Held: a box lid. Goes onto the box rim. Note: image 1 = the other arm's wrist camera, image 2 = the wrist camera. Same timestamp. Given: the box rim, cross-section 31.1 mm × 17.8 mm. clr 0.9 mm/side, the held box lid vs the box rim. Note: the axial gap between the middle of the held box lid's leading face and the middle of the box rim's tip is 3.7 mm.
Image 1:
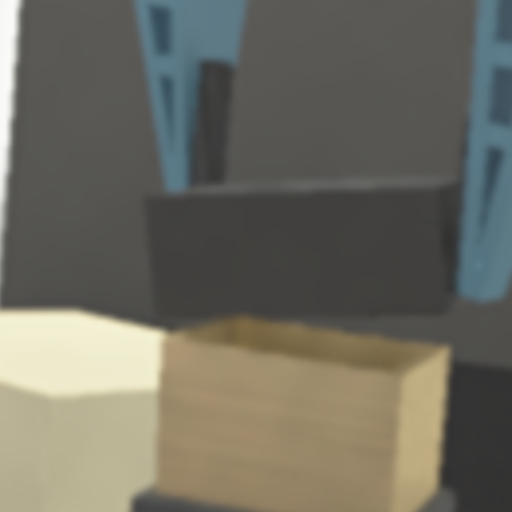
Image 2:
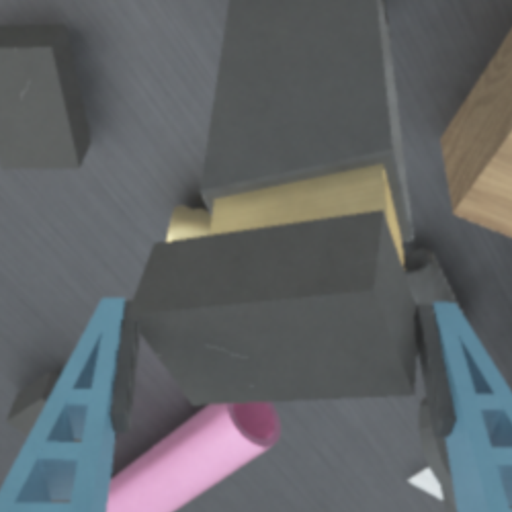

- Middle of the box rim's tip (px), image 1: (309, 343)
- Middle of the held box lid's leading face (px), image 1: (329, 302)
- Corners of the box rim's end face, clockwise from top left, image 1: (159, 337), (228, 314), (448, 347), (403, 376)
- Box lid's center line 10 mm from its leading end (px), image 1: (323, 226)
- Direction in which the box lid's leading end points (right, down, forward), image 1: [0.04, 0.98, 0.20]
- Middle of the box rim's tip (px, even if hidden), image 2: (307, 295)
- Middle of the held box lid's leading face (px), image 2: (287, 278)
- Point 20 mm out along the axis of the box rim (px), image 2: (306, 391)
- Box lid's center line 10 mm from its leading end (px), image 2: (277, 327)
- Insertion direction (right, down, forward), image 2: [0.07, -0.74, 0.67]
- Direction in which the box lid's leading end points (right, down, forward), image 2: [0.21, -0.76, 0.62]
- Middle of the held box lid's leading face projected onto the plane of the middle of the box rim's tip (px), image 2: (288, 262)
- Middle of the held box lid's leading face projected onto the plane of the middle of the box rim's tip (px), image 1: (327, 330)

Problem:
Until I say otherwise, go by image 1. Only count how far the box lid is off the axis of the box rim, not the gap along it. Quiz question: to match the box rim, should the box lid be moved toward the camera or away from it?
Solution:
Toward it

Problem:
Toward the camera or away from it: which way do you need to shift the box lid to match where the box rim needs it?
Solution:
Toward

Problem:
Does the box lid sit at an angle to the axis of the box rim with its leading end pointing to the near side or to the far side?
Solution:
Near side

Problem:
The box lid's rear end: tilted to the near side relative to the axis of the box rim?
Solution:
No

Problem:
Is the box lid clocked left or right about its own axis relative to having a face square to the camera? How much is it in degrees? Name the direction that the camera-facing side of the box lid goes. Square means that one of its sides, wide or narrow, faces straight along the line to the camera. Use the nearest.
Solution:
Left, 20 degrees

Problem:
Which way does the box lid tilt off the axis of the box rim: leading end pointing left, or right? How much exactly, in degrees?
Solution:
Right, 8 degrees

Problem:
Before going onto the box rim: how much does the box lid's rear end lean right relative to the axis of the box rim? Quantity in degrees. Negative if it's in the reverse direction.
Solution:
-8

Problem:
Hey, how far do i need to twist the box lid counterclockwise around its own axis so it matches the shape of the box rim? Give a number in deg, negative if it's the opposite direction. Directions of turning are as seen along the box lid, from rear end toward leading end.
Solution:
-3

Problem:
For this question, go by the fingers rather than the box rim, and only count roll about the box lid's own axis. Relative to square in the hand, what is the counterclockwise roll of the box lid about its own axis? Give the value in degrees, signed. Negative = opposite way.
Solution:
+23
